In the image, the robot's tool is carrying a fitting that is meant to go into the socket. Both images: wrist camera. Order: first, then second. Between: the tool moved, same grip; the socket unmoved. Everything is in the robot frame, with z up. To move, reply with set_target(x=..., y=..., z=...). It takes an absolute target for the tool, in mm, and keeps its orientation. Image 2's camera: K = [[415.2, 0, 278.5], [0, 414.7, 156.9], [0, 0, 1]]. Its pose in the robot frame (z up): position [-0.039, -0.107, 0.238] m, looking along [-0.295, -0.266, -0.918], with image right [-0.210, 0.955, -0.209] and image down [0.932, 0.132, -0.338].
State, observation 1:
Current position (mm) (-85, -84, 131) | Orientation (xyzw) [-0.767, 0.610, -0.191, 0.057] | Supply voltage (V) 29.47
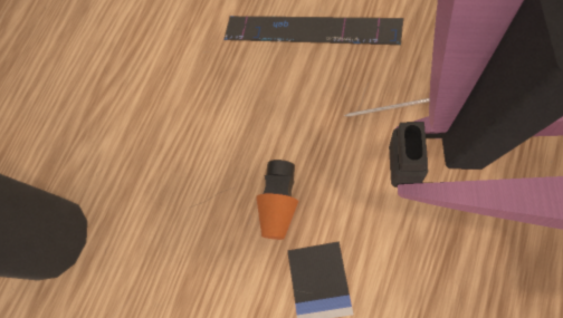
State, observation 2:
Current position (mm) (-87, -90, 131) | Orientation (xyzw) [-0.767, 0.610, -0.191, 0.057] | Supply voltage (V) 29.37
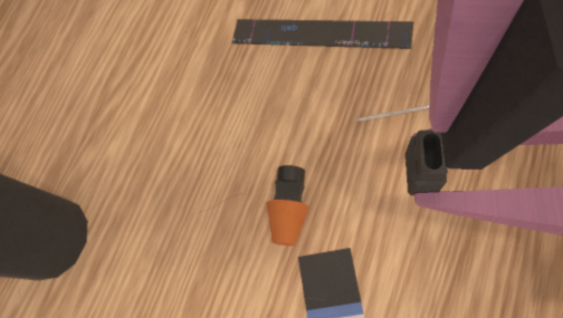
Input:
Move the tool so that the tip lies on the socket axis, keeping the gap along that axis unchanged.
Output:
set_target(x=-96, y=-91, z=131)
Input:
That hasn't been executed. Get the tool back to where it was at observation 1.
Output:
set_target(x=-85, y=-84, z=131)
